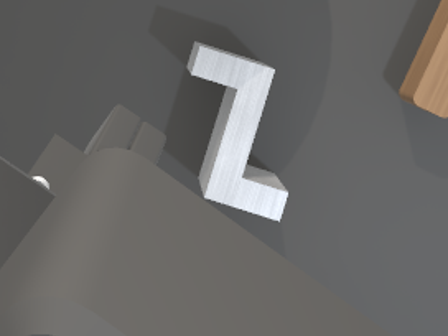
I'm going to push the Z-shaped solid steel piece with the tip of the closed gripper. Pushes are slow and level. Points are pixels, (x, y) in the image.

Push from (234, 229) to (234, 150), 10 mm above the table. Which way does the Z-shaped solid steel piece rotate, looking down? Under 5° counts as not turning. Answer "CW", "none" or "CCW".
none
